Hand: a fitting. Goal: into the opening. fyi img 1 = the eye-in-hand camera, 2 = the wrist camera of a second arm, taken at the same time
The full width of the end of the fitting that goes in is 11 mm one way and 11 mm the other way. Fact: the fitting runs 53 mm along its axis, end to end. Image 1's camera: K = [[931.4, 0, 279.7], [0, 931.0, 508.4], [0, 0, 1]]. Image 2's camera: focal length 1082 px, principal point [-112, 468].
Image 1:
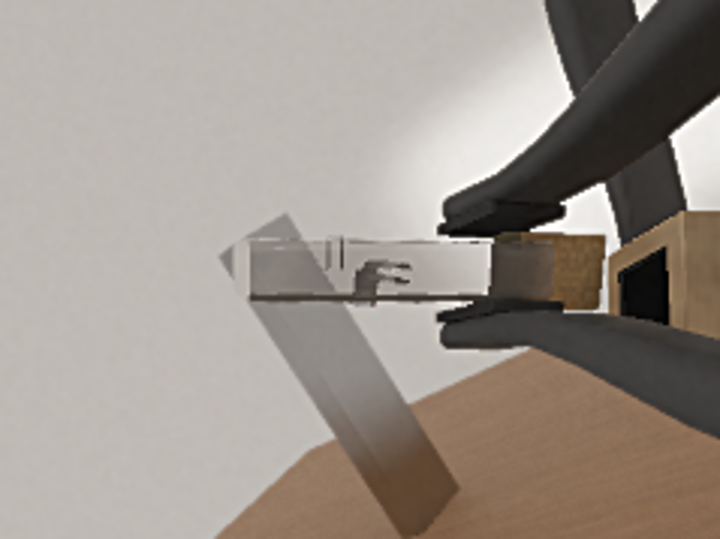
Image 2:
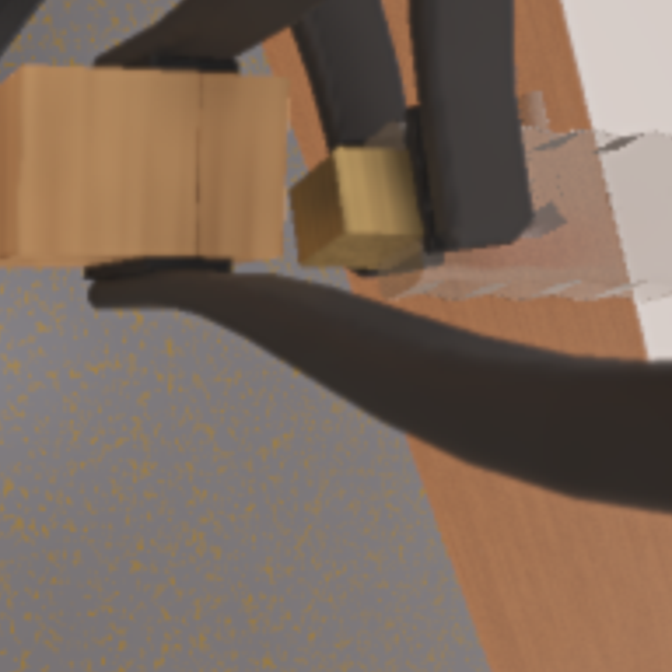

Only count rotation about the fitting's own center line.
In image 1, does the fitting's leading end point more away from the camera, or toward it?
Away
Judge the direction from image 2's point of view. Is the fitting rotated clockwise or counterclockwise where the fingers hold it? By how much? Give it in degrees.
10° counterclockwise
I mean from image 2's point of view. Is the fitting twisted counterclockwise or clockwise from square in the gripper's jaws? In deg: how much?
10° counterclockwise
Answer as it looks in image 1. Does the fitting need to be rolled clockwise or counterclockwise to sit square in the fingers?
Counterclockwise
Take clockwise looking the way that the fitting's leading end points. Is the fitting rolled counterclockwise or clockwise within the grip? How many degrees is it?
10° clockwise
